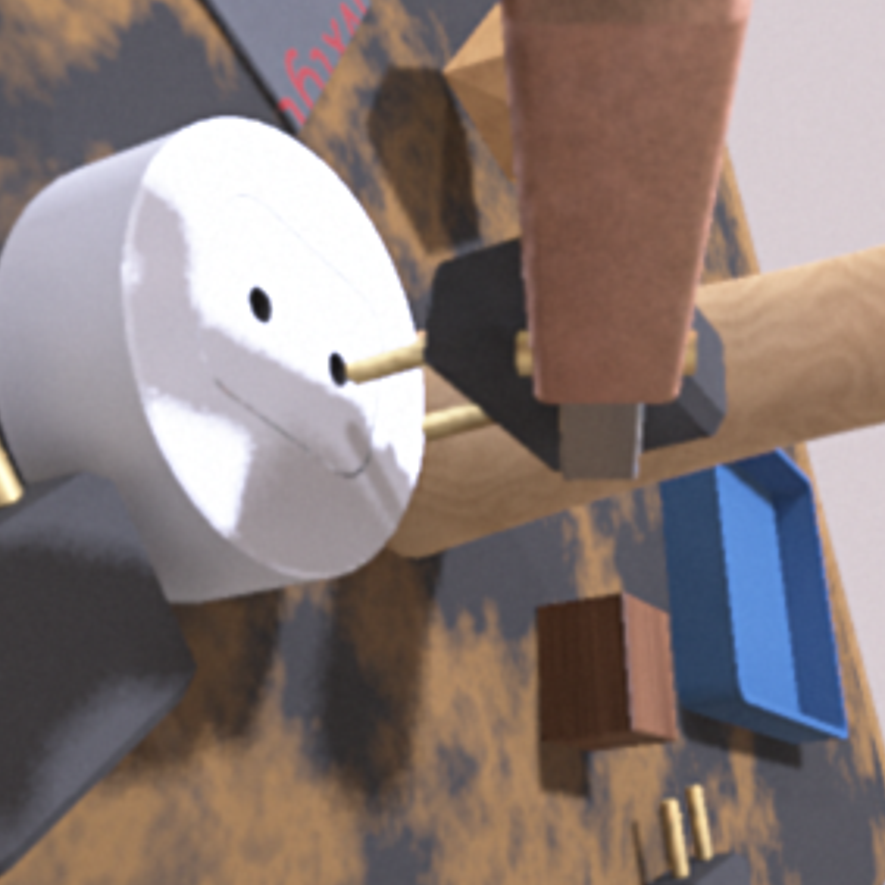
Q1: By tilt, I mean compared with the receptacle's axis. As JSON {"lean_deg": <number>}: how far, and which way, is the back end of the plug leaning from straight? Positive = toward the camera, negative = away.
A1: {"lean_deg": 2}

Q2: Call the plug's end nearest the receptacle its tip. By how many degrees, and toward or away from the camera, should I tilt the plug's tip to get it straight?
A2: 2 degrees, toward the camera.

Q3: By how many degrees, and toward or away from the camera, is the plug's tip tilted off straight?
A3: 2 degrees, away from the camera.

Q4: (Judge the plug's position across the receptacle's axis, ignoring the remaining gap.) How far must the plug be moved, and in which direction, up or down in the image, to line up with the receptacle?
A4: 13 mm up

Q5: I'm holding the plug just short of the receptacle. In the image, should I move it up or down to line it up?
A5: up

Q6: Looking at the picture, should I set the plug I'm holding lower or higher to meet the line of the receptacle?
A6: higher

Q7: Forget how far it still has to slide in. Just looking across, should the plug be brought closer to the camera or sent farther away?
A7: closer

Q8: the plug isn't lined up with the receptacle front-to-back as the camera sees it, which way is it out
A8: back, away from the camera
